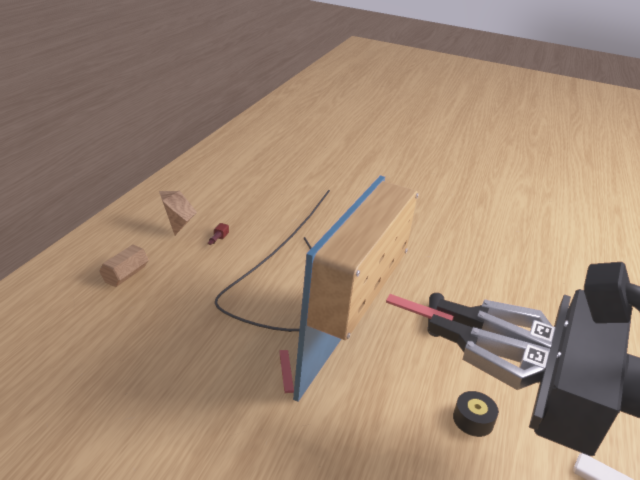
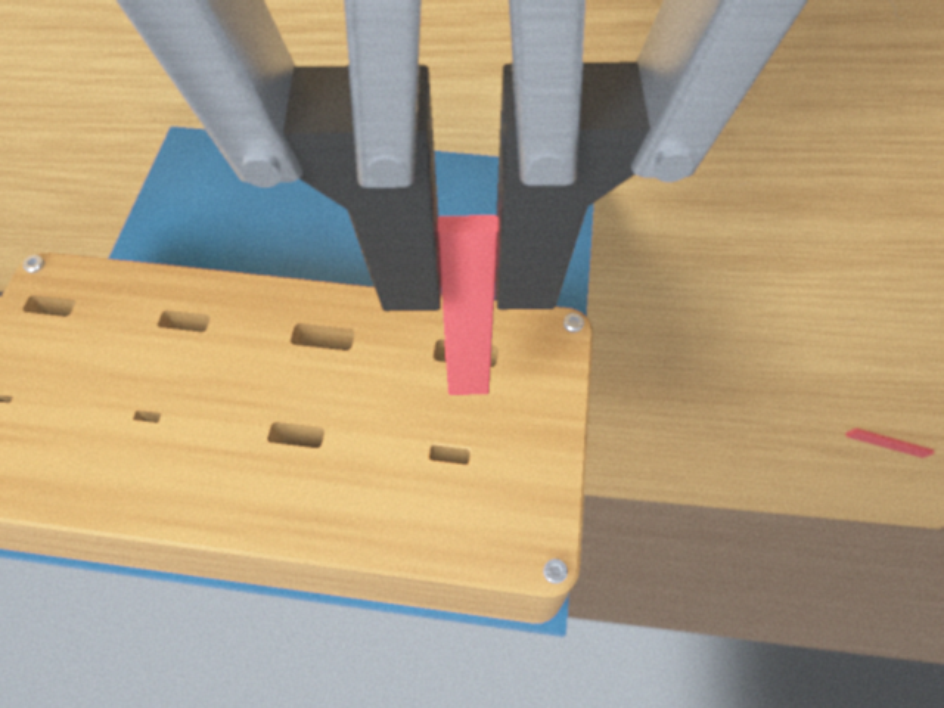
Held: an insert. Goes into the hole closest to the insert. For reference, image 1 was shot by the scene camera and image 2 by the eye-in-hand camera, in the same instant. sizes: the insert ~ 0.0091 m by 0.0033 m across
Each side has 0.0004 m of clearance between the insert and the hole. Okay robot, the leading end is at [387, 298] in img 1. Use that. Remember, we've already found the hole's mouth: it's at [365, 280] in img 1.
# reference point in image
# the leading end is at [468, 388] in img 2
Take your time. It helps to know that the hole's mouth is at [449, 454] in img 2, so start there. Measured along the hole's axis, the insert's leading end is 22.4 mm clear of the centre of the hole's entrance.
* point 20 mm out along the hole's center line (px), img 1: [387, 288]
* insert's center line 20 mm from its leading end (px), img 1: [410, 306]
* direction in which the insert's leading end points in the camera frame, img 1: [-0.90, -0.30, 0.32]
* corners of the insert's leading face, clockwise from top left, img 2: [447, 381], [489, 381], [489, 394], [447, 395]
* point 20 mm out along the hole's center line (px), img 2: [447, 420]
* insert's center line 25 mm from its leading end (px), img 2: [468, 328]
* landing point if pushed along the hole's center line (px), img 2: [469, 429]
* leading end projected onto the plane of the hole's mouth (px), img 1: [363, 289]
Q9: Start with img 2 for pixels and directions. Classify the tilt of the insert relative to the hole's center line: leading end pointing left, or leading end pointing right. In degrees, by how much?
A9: 0°
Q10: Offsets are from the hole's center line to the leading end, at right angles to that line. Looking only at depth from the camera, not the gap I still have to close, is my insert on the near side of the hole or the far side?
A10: It's on the far side.
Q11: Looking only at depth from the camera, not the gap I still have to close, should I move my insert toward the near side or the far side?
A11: Toward the near side.
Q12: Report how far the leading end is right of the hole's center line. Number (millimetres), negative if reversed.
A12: 5.0
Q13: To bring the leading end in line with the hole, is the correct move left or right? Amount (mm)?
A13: 5.0 mm left
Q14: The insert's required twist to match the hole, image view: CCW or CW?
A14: CW
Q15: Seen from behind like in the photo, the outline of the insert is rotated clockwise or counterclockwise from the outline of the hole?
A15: counterclockwise
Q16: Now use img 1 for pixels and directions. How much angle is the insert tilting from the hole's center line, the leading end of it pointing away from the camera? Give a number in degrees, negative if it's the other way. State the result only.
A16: 0
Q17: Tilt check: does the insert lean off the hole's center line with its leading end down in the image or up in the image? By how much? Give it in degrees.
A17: 0°
